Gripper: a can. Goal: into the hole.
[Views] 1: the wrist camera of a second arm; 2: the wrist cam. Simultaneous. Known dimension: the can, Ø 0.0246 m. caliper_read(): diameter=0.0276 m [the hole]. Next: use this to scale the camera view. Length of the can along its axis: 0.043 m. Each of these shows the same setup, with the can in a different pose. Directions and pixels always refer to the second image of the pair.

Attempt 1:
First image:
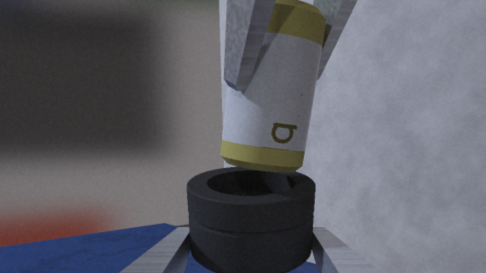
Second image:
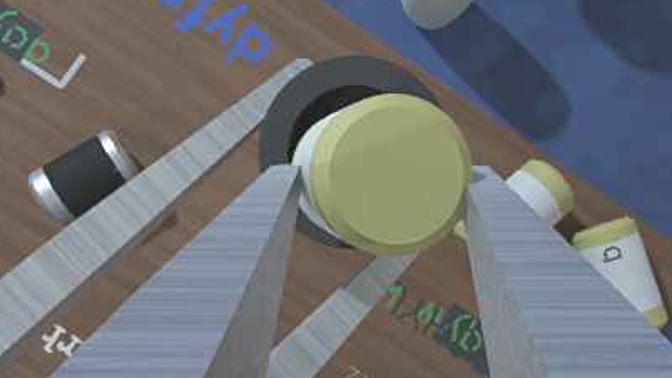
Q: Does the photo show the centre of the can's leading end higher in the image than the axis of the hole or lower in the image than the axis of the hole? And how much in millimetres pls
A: lower, 4.3 mm
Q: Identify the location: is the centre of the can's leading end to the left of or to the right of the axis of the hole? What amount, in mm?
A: left, 0.5 mm

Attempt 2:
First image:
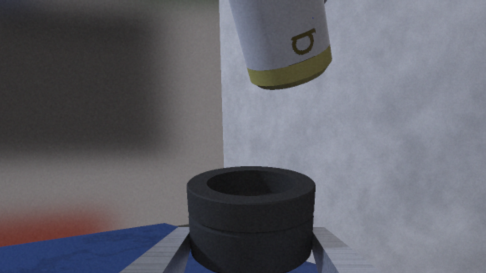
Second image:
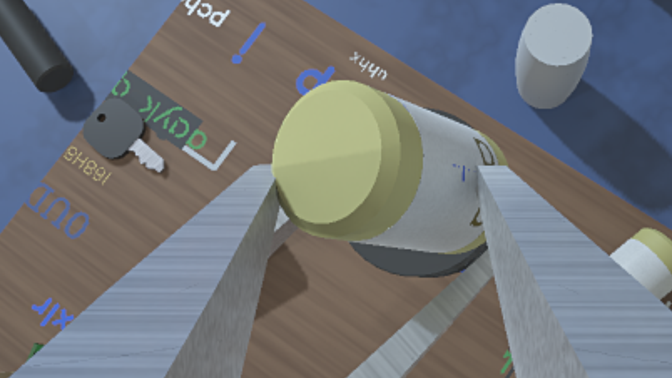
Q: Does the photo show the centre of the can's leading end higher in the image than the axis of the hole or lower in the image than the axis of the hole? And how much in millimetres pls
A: lower, 3.5 mm
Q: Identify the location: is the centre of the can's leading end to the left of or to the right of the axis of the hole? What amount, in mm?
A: right, 14.0 mm

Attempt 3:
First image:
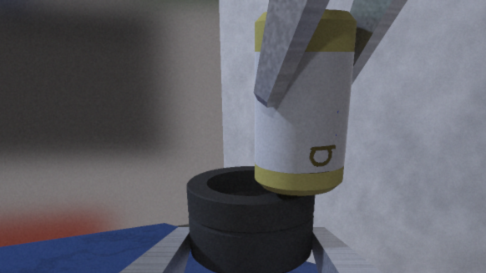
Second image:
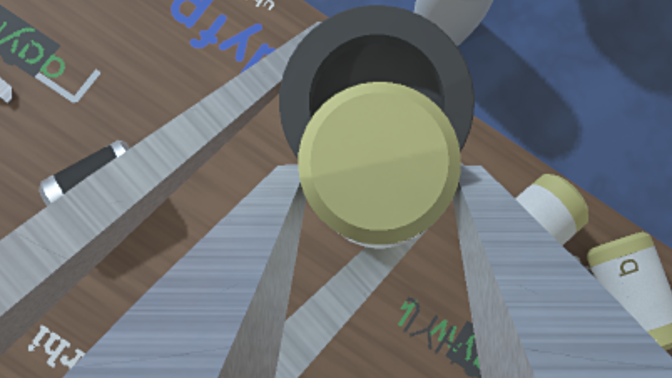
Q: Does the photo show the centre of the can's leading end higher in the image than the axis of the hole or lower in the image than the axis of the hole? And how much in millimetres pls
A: lower, 17.7 mm
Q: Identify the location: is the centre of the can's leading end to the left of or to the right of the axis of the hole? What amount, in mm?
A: right, 0.7 mm

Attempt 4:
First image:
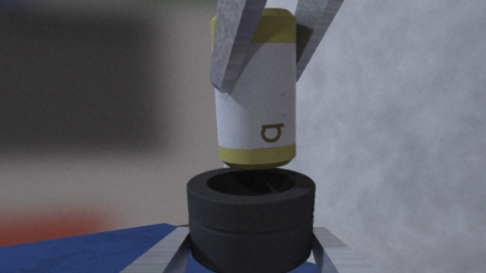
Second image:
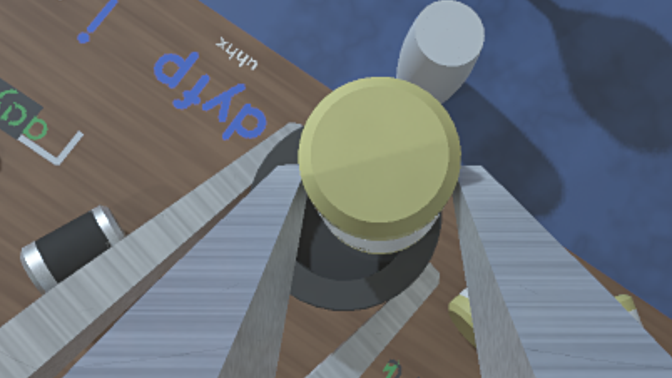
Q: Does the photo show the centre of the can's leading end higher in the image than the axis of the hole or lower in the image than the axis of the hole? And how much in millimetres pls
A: higher, 3.7 mm
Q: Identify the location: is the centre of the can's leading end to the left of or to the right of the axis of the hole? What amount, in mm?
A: right, 7.2 mm
